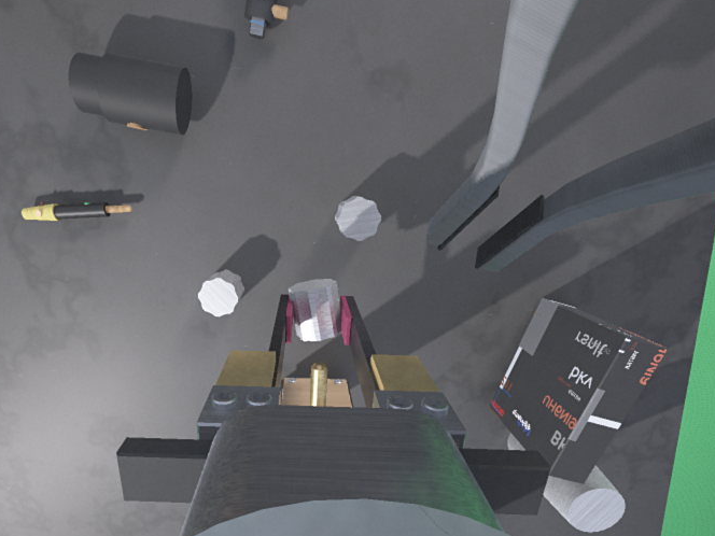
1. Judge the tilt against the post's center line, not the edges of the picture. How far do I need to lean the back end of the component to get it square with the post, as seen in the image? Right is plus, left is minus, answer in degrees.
11°

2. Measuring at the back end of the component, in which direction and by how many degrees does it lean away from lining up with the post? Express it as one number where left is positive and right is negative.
+11°

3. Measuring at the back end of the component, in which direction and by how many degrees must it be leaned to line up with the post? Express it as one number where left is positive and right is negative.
-11°

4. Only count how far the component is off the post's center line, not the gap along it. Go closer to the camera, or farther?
Closer.
